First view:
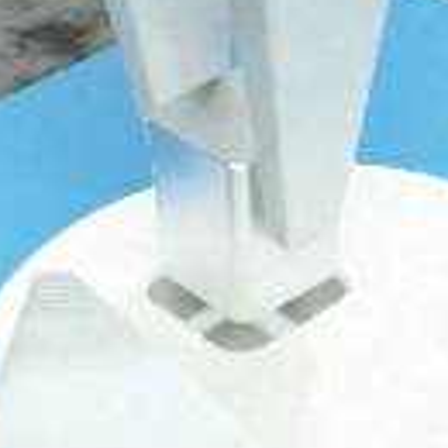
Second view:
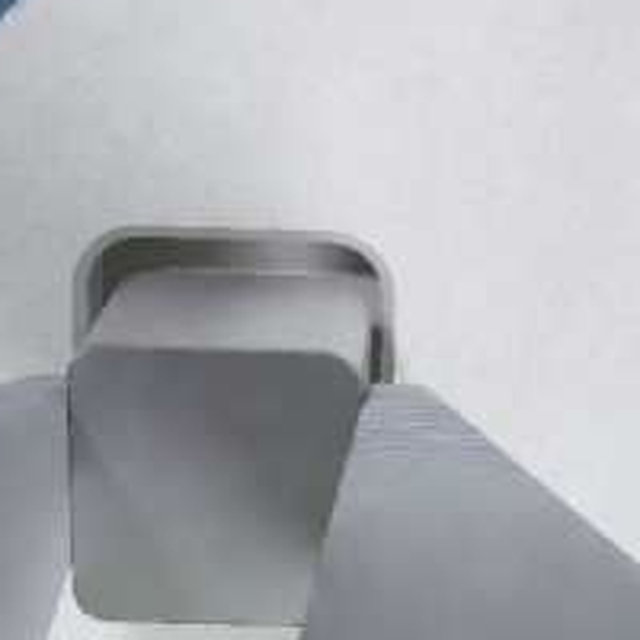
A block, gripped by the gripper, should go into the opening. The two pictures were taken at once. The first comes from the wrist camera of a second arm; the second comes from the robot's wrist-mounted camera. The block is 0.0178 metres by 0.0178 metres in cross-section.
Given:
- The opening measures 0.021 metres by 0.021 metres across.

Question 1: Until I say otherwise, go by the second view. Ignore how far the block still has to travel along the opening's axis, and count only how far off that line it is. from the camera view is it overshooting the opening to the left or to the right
to the right
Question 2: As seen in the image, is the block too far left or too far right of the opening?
Too far right
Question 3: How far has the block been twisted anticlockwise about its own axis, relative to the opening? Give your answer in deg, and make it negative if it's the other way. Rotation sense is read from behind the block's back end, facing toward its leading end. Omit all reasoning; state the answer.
0
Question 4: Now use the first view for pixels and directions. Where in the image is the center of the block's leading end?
(249, 268)
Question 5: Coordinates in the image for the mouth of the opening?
(245, 284)
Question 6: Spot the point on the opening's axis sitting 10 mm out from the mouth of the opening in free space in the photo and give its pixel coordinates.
(242, 222)
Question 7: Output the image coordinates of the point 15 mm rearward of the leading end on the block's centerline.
(245, 172)
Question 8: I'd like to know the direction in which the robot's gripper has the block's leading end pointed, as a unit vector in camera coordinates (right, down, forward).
[0.07, 0.73, 0.68]
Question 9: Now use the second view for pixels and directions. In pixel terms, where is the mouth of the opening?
(234, 387)
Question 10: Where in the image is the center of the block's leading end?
(243, 398)
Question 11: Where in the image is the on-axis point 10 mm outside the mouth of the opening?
(222, 421)
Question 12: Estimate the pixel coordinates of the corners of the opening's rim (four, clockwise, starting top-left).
(84, 237), (383, 246), (378, 531), (90, 524)
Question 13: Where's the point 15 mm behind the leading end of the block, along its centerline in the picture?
(225, 452)
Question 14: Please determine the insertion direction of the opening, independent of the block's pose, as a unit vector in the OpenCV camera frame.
[-0.02, -0.32, 0.95]
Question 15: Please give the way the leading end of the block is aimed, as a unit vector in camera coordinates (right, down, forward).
[-0.02, -0.32, 0.95]
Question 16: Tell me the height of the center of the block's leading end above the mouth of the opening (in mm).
3.1 mm
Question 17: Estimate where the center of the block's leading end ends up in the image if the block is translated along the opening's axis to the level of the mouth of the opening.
(246, 388)
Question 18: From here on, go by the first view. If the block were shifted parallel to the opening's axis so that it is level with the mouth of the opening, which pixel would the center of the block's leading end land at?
(249, 287)
